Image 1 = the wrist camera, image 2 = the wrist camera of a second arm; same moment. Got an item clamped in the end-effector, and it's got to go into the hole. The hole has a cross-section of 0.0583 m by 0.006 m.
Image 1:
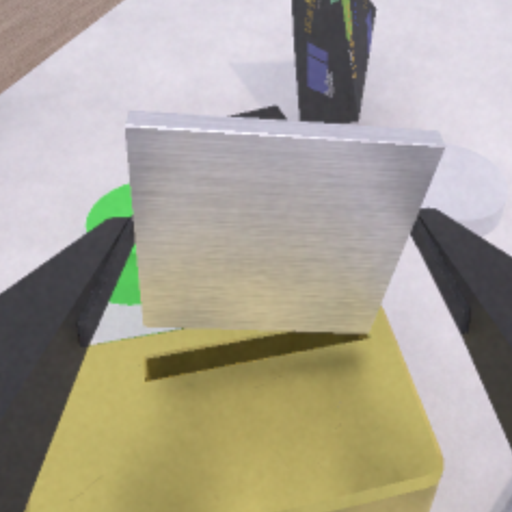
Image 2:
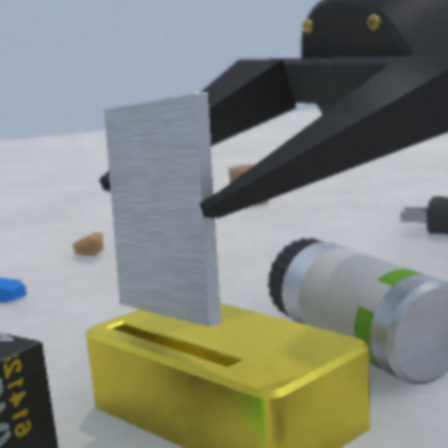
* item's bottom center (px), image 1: (258, 322)
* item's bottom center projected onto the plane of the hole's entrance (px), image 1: (259, 345)
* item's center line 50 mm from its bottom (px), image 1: (279, 189)
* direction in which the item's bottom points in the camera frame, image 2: [0.05, 0.99, 0.16]
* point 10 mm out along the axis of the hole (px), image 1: (257, 323)
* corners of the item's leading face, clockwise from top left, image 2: (119, 304), (130, 303), (221, 324), (209, 327)
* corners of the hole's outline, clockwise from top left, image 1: (145, 357), (361, 317), (368, 336), (144, 380)
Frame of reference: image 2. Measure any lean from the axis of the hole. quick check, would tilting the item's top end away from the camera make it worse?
yes
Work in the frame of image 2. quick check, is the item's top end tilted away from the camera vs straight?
yes
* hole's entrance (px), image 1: (258, 347)
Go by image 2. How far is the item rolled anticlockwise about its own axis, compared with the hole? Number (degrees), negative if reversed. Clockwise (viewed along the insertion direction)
-9
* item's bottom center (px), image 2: (166, 313)
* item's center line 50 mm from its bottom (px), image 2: (155, 155)
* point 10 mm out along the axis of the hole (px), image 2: (167, 313)
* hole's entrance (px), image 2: (170, 342)
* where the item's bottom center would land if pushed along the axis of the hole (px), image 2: (169, 342)
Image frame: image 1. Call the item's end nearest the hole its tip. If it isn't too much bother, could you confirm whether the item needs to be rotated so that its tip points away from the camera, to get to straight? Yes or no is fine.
No
